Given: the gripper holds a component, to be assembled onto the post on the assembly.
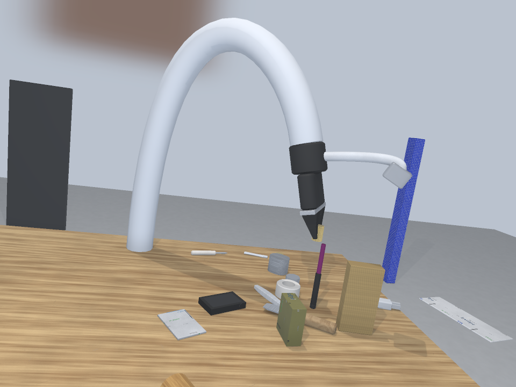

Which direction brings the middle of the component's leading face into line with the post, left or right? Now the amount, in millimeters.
11.3 mm right
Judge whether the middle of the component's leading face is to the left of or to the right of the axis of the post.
left
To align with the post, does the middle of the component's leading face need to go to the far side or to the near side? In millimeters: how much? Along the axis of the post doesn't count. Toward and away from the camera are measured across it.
Hard to tell from this view: somewhere between 14.0 mm to the near side and 9.0 mm to the far side. I'd look again from closer, or from another side.
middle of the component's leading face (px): [316, 240]
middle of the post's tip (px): [323, 244]
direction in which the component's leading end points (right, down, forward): [-0.13, 0.98, 0.15]
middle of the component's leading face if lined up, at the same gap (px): [324, 241]
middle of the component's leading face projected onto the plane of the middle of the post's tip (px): [316, 242]
